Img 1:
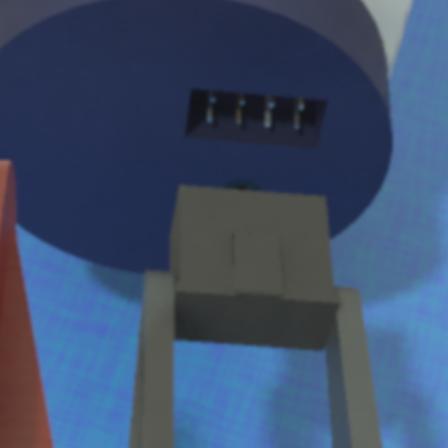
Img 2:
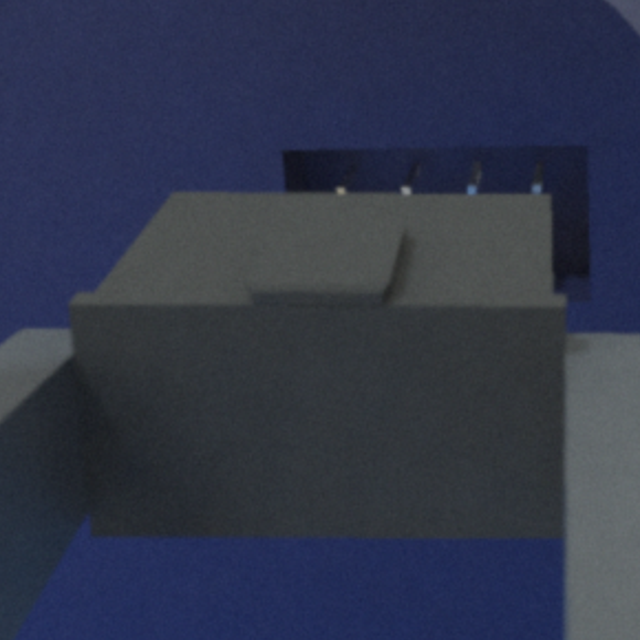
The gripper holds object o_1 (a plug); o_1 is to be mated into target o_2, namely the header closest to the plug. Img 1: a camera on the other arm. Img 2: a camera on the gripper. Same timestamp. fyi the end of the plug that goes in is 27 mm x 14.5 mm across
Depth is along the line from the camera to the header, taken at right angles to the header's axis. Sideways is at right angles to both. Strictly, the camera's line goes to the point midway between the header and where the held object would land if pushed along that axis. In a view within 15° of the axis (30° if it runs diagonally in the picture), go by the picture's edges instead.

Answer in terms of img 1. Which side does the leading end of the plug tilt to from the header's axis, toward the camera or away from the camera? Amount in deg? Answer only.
1° away
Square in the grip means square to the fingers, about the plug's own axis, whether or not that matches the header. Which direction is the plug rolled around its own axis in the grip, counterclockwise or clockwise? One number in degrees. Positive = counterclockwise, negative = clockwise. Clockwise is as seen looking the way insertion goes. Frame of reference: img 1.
0
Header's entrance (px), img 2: (438, 227)
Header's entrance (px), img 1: (254, 119)
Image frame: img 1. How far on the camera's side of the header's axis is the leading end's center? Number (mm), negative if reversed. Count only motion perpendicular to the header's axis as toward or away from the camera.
5
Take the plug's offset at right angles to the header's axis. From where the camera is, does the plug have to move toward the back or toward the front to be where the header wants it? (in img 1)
back
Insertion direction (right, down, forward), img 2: [0.02, -0.35, 0.94]
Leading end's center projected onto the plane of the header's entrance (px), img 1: (248, 101)
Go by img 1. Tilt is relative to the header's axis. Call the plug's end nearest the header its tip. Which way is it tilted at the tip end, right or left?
left
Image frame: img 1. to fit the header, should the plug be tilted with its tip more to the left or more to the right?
right
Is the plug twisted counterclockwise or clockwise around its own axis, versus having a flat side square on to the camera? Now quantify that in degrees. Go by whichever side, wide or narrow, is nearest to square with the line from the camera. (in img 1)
11° clockwise
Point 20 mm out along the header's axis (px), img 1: (254, 195)
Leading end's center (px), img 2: (366, 287)
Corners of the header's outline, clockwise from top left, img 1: (190, 88), (328, 100), (316, 149), (184, 137)
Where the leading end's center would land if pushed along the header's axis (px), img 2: (413, 173)
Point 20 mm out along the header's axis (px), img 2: (412, 307)
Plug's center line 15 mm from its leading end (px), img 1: (249, 279)
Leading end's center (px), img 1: (246, 214)
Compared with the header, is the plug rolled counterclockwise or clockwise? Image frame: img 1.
Clockwise
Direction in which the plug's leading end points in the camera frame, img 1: [0.03, -0.74, 0.67]
